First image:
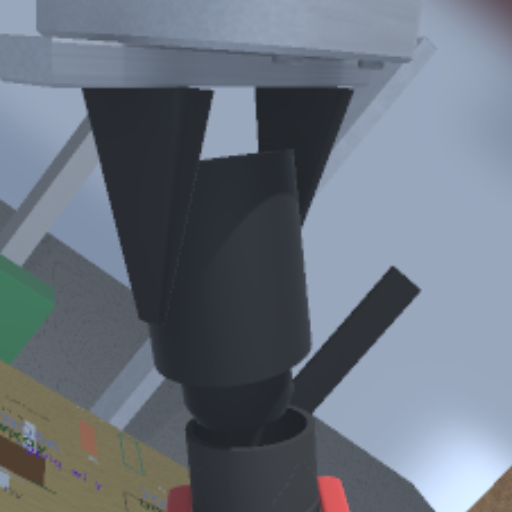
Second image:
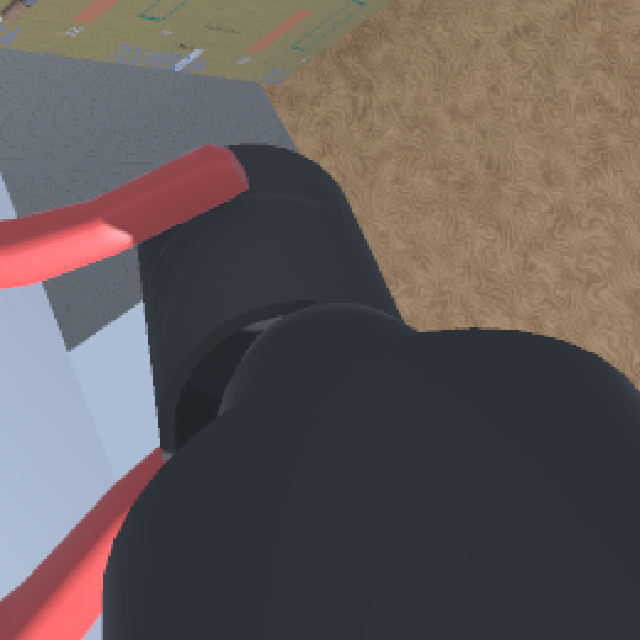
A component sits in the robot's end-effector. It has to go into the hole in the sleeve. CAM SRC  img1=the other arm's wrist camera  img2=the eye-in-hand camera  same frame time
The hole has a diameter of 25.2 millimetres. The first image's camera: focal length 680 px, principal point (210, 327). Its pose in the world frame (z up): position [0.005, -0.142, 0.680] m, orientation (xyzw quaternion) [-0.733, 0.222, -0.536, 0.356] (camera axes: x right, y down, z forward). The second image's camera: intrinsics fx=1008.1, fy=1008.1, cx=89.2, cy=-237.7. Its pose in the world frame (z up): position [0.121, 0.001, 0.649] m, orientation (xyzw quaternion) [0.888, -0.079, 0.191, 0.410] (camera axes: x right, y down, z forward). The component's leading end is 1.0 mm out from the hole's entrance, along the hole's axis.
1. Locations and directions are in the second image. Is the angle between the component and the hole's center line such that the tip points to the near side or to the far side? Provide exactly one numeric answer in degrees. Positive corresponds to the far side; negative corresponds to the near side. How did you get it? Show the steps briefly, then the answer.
If it were straight, the component would be seen about 45° from end-on
It's seen about 42° from end-on
Its tail end leans 45 - 42 = 3° to the near side, so its tip points to the far side
Final answer: 3
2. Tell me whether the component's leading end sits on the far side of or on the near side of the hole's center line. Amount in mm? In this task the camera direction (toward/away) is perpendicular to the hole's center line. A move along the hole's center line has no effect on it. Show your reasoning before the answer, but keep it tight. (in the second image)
The second image: tip at (335, 394), hole at (297, 423)
The first image: tip at (240, 412), hole at (249, 424)
Let g be the gap along the axis, d the offset away from the second image's camera, and s the offset to the right in the second image
s ≈ 4.5 mm
In the second image it looks -1.5 mm out along the axis: 0.71 g + 0.7 d - 0.02 s = -1.5
In the first image it looks 2.8 mm out along the axis: 0.93 g - 0.09 d + 0.36 s = 2.8
Solving: g = 1.0 mm, d = -3.0 mm
Final answer: 3.0 mm to the near side
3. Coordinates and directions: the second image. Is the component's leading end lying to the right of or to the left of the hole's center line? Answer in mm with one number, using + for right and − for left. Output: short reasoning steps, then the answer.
Tip at (335, 394), hole at (297, 423)
Gap along the axis ≈ 1.0 mm
Pushed straight in, it lands at (333, 386)
Its miss has a component of 44.8 px right
Scale that way ≈ 9.89 px/mm
Offset = 44.8 / 9.89 = 4.5 mm
Final answer: 4.5
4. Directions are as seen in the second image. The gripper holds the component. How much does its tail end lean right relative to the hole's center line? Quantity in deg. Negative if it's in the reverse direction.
-2
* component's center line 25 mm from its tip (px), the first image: (227, 305)
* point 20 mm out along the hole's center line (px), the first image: (242, 336)
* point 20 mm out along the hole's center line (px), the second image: (354, 625)
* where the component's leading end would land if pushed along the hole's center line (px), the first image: (240, 416)
